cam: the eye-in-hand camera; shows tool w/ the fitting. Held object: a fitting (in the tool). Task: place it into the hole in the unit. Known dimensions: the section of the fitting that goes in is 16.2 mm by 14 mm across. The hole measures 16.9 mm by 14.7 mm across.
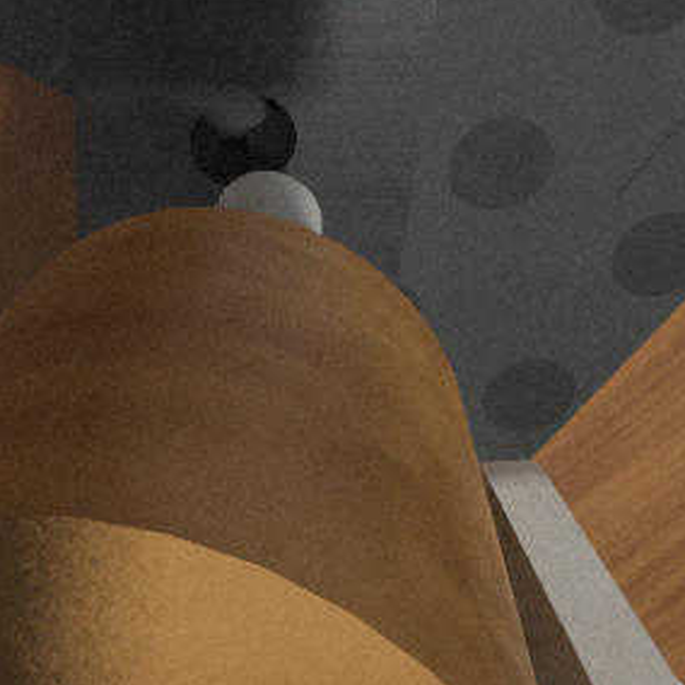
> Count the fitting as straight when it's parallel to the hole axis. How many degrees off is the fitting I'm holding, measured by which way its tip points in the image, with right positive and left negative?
9°

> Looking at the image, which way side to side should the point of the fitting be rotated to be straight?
Left

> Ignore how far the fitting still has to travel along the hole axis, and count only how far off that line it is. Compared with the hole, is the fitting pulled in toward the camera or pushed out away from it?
Pushed out

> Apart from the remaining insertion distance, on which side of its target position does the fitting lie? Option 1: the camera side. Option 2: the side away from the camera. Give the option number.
2

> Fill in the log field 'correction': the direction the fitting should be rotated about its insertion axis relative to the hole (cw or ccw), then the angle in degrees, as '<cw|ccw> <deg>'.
cw 3

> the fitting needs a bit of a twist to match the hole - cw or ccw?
cw

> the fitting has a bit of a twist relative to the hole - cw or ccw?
ccw

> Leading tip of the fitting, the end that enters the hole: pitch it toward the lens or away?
Toward the lens

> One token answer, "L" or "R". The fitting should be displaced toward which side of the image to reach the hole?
L

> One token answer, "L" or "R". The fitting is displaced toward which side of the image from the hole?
R

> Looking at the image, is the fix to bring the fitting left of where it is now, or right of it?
The fix is to bring it left.
